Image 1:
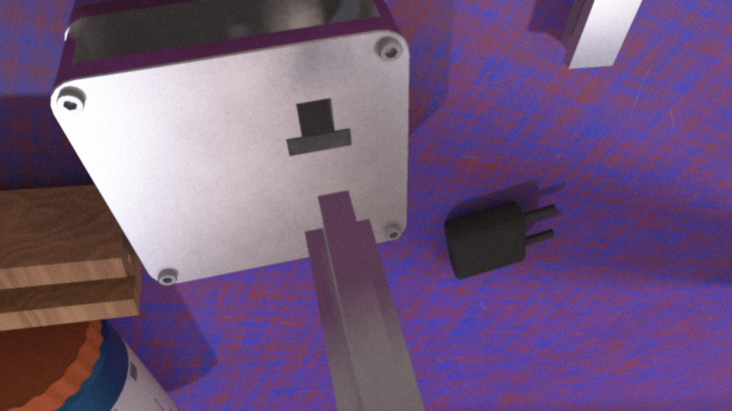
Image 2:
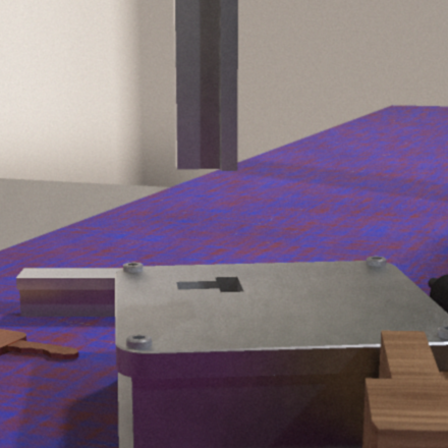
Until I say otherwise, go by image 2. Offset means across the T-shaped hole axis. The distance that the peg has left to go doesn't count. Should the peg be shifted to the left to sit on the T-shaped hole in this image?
No
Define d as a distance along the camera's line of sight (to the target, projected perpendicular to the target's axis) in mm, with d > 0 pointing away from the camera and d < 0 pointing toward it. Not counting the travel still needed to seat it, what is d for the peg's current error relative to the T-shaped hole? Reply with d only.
-0.8
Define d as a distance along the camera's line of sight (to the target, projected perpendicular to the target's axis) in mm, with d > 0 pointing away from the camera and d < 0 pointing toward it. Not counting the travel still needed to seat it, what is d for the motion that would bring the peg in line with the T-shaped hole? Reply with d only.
0.8
